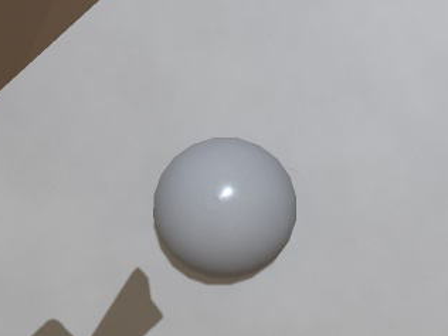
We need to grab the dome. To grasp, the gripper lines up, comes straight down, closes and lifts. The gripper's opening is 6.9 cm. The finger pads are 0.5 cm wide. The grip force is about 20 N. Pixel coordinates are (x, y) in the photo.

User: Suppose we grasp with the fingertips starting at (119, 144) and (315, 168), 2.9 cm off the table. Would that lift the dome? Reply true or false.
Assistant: false
